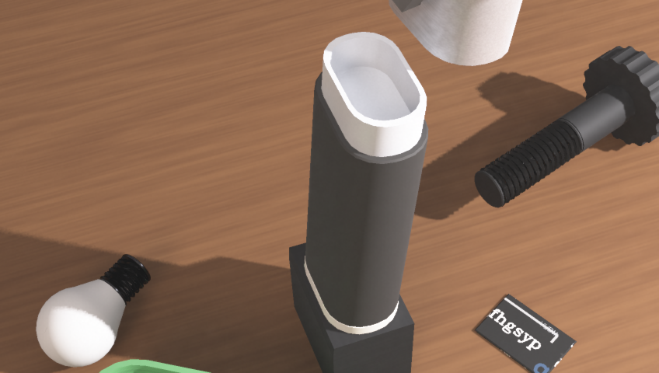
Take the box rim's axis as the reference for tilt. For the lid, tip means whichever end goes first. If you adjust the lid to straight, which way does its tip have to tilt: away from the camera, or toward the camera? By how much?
Away from the camera, 5 degrees
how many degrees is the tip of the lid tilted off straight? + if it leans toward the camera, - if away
+5°
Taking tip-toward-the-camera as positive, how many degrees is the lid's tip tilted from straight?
5 degrees
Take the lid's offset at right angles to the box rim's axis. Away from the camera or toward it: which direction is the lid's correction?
Toward the camera.
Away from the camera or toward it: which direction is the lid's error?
Away from the camera.
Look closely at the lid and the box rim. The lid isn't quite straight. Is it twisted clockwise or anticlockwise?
anticlockwise
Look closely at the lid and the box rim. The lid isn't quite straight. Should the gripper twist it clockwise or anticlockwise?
clockwise
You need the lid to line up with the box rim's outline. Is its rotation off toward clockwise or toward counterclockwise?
It's off toward counterclockwise.
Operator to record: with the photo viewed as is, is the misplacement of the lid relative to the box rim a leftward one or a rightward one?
Rightward
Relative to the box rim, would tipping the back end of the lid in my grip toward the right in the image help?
No
